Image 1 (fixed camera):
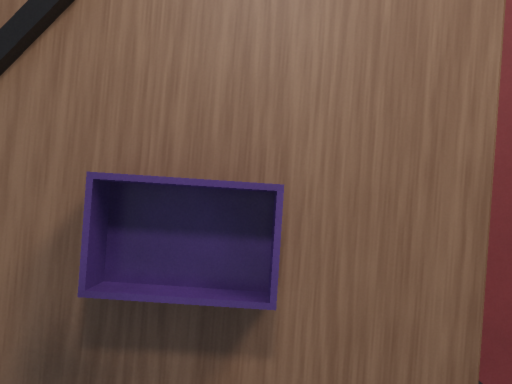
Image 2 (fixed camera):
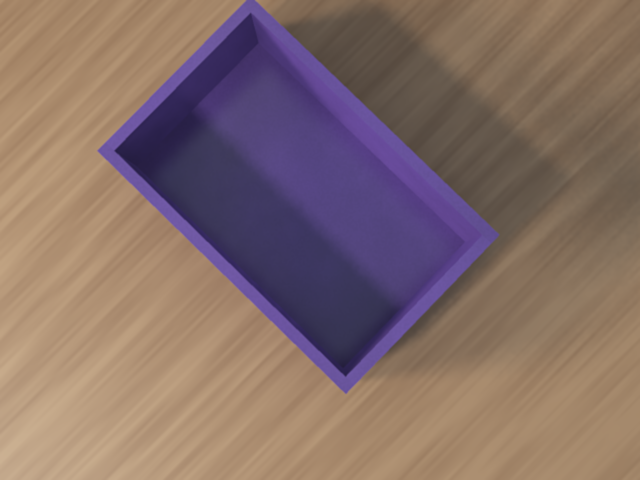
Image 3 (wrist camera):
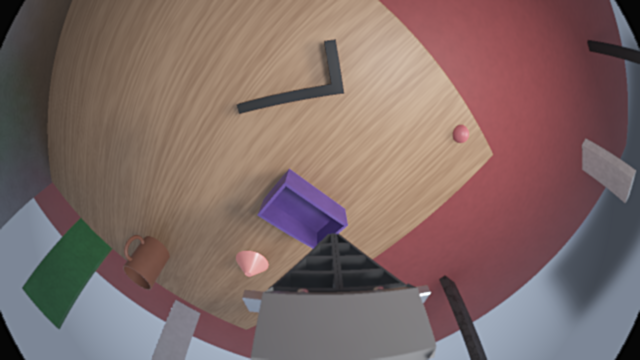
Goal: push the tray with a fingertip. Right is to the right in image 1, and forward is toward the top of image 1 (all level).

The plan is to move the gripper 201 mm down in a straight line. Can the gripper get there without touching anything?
No
